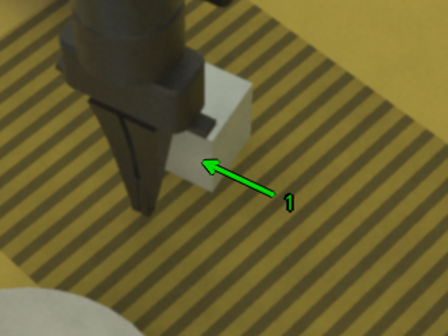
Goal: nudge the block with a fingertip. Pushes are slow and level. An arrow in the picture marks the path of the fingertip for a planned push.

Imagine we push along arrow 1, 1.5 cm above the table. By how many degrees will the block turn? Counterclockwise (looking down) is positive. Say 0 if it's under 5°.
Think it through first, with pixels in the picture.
The push goes from (272, 194) to (205, 162).
In the picture, it goes mostly left.
The center of mass is at (205, 126). Projected to the push's height, it's at (205, 138).
The push's line passes below the center of mass.
Pushing left, below the center of mass, turns it clockwise.
Answer: -32
